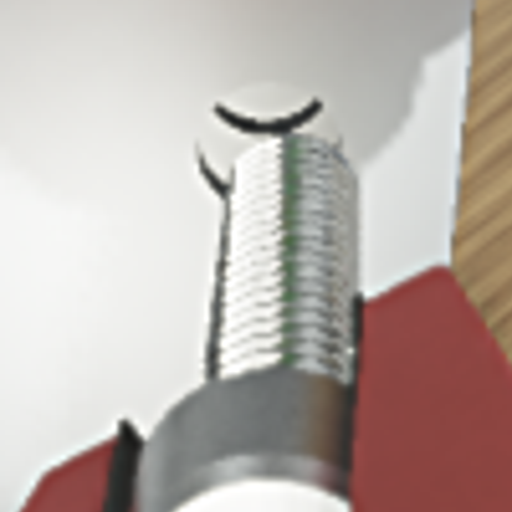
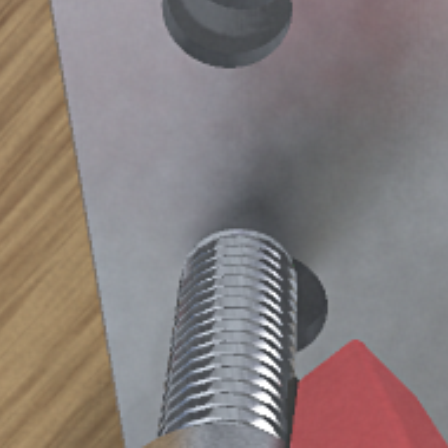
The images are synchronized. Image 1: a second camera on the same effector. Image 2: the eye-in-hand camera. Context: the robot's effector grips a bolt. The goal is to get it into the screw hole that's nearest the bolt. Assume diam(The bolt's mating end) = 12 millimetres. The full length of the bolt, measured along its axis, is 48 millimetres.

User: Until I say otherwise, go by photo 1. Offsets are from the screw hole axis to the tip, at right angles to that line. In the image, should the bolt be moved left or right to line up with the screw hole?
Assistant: Left
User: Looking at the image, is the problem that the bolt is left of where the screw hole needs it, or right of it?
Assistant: It's right of it.
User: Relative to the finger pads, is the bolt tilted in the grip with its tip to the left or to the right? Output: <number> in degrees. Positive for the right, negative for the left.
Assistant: 0
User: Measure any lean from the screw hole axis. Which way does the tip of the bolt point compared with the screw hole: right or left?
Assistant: Right
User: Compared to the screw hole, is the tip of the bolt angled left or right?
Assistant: Right.
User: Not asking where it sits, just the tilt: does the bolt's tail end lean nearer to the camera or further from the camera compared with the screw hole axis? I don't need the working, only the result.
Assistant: further
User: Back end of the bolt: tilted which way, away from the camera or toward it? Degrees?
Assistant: Away from the camera, 2°
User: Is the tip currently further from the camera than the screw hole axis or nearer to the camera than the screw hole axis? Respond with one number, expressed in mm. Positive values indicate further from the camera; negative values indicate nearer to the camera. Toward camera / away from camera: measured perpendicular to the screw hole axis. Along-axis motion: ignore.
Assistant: +4
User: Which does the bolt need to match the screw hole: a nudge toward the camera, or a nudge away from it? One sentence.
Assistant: It needs a nudge toward the camera.
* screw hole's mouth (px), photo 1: (268, 149)
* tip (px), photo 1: (292, 191)
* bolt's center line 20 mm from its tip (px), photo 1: (284, 327)
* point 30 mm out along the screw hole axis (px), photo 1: (272, 346)
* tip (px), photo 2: (238, 278)
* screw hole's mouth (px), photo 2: (266, 306)
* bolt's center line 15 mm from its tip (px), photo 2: (232, 362)
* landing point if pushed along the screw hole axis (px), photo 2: (239, 276)
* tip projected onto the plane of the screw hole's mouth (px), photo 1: (292, 188)
